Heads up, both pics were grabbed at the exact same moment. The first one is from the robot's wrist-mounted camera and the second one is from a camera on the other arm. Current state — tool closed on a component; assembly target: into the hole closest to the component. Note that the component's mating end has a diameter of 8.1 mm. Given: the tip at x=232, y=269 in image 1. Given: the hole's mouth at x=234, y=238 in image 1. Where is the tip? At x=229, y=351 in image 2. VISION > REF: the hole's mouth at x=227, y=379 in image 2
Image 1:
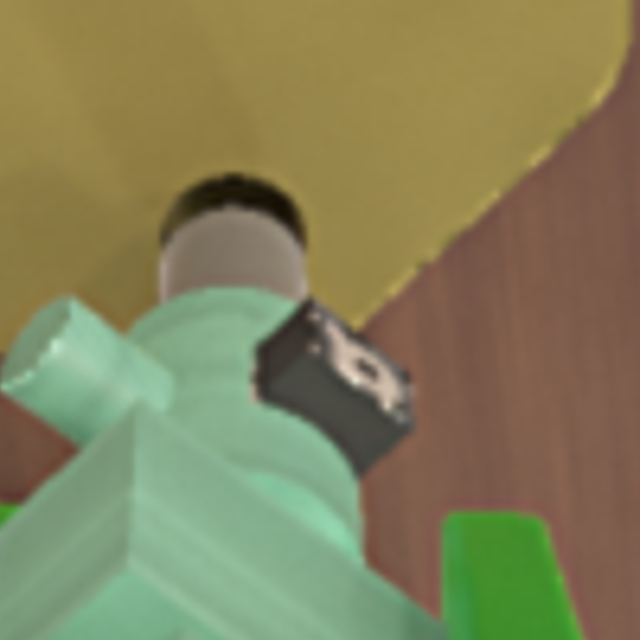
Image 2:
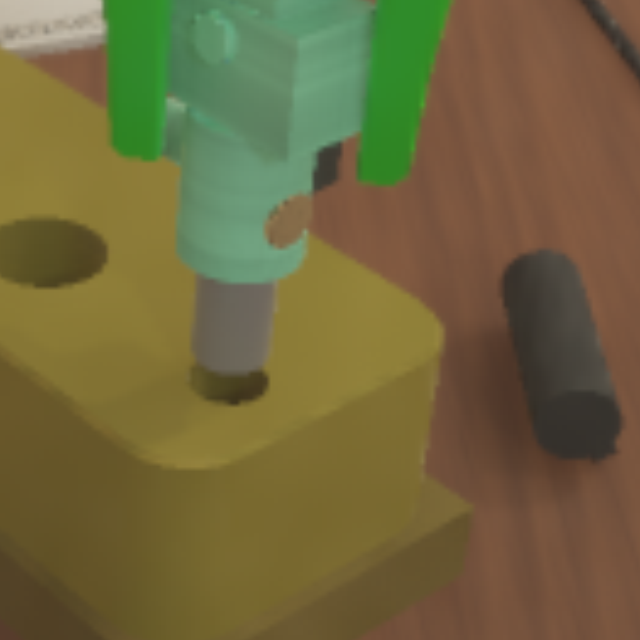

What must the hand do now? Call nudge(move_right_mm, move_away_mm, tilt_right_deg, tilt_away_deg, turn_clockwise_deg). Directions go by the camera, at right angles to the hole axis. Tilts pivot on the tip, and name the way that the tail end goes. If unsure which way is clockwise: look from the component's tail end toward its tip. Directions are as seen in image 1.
nudge(0.0, 0.0, 0, 0, 0)
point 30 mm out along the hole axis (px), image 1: x=226, y=556
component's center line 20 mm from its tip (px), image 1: x=228, y=475
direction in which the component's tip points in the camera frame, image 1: [0.03, -0.46, 0.89]
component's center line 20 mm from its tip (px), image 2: x=245, y=182
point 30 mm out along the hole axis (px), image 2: x=250, y=123
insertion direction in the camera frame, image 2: [-0.02, 0.85, 0.53]
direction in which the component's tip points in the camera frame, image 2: [-0.02, 0.85, 0.53]
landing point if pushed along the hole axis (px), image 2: x=227, y=379
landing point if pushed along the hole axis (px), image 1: x=233, y=238
